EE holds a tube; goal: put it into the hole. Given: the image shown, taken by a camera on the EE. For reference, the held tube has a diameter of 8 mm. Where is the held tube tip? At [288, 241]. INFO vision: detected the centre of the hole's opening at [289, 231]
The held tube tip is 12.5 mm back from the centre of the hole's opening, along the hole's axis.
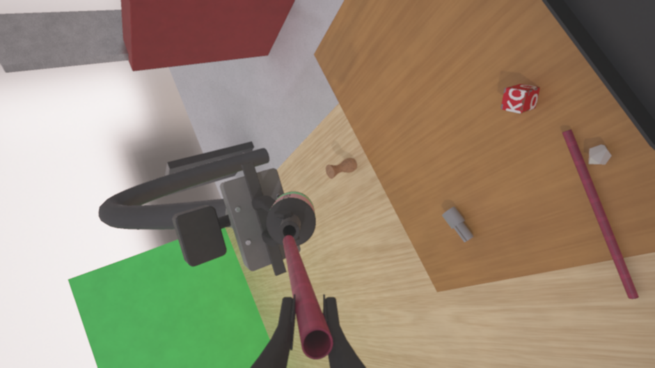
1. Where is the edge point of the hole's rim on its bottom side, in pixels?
[289, 238]
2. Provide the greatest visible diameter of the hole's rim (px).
13 px
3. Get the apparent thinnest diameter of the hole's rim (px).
13 px
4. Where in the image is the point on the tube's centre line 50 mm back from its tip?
[292, 255]
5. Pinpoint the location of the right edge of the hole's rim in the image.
[296, 231]
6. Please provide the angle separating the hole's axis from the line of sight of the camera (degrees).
12.3°
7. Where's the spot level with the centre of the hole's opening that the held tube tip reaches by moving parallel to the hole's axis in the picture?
[289, 236]
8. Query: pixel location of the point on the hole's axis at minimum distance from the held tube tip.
[288, 235]
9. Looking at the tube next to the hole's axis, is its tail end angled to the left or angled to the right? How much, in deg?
Right, 5.2°
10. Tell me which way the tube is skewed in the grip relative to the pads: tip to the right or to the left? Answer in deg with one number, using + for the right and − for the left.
-6.0
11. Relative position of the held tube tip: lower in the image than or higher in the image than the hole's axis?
Lower
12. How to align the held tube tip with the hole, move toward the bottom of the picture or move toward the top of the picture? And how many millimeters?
Up, 4.0 mm
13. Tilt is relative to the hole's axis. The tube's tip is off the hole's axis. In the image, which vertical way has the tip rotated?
Down
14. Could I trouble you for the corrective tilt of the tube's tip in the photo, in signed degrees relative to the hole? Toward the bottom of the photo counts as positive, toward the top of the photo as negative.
-4.4°
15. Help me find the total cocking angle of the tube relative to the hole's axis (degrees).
6.8°
